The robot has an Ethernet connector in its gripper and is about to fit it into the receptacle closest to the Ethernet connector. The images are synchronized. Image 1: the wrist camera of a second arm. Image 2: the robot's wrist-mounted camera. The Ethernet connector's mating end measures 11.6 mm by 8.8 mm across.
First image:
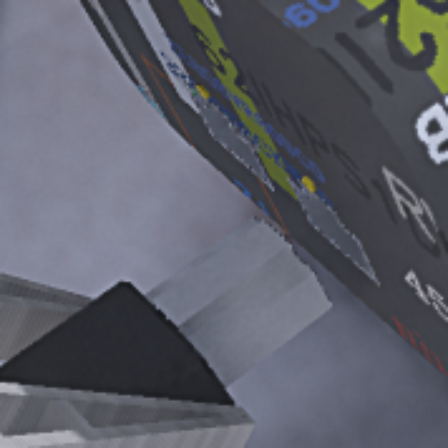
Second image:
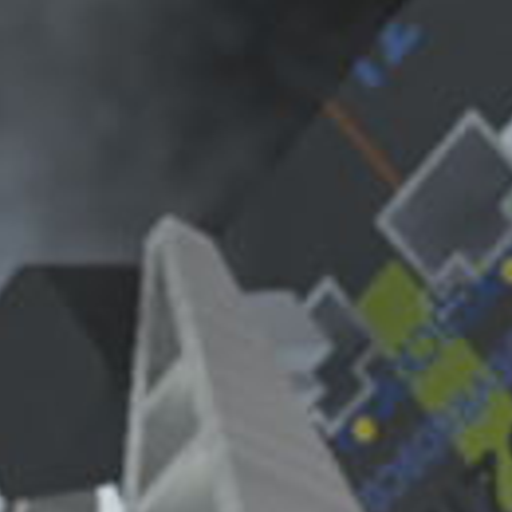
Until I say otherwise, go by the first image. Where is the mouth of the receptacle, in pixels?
[334, 231]
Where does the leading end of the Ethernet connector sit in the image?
[294, 260]
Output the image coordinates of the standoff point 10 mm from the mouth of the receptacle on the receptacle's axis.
[261, 284]
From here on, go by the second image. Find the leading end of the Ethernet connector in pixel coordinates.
[276, 361]
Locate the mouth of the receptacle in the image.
[311, 359]
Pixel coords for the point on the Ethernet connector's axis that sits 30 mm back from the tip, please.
[42, 381]
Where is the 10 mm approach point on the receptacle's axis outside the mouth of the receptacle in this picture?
[247, 365]
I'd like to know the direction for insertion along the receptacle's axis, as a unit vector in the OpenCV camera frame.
[0.67, -0.01, 0.75]
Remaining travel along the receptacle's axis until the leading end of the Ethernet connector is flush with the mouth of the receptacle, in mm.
5.6 mm
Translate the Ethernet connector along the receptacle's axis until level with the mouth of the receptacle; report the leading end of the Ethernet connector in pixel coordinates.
[311, 358]
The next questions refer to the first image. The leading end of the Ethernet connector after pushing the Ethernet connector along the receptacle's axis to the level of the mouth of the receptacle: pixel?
[334, 231]
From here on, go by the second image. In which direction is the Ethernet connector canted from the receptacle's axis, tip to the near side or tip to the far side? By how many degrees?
0 deg
